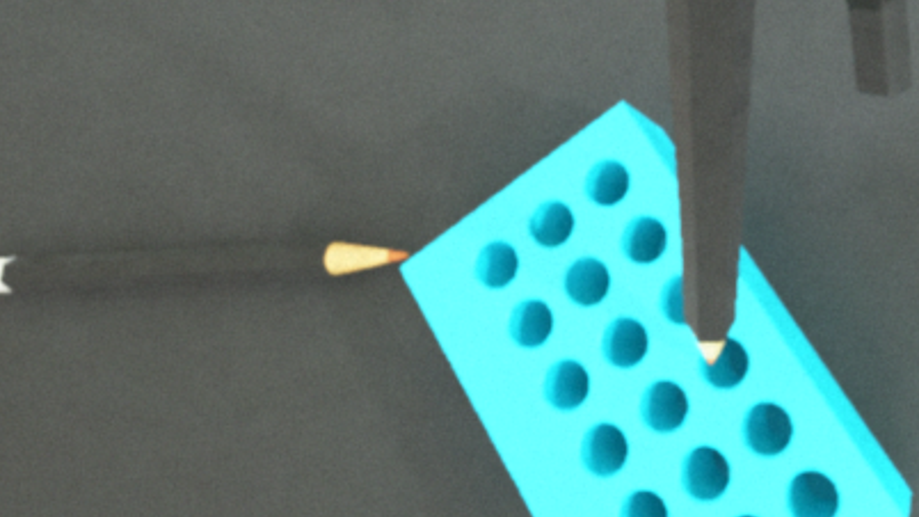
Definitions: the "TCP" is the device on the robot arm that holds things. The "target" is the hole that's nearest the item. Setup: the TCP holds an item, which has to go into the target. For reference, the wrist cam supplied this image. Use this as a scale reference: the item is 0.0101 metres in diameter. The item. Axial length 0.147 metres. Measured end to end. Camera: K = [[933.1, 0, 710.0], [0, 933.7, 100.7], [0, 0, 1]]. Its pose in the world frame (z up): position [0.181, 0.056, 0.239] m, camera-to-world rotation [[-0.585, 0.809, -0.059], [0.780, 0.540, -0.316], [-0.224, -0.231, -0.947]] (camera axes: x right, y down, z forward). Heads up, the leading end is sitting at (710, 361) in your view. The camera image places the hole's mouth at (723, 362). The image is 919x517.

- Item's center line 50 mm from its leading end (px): (710, 258)
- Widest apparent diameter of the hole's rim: 54 px
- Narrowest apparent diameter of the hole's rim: 50 px
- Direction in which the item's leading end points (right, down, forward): [0.00, 0.58, 0.82]

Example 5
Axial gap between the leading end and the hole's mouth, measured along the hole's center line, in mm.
Hard to tell from nearly end-on: probably 0 to 14 mm. A side view would settle it.
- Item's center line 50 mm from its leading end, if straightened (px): (641, 371)
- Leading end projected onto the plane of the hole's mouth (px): (713, 361)

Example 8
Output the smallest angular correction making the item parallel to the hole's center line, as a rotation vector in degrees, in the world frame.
[-3, 25, 0]

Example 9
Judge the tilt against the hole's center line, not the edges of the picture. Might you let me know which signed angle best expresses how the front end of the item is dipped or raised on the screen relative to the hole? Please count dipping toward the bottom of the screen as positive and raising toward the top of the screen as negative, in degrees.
+21.6°

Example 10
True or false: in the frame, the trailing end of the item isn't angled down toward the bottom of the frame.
True

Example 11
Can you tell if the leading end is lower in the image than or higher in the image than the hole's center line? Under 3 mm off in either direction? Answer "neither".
neither

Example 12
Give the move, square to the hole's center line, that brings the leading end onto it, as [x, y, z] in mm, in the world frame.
[-1.1, 1.9, 0.0]

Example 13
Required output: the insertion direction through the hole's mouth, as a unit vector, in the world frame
[0.00, 0.00, -1.00]

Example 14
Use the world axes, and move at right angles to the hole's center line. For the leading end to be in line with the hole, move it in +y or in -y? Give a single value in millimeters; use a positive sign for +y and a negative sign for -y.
2

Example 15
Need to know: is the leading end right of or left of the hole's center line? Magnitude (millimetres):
Left, 2 mm

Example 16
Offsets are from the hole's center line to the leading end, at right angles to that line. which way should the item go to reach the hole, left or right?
right

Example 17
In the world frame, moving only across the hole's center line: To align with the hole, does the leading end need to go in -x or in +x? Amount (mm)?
-x, 1 mm

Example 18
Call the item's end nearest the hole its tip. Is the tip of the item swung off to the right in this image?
No.
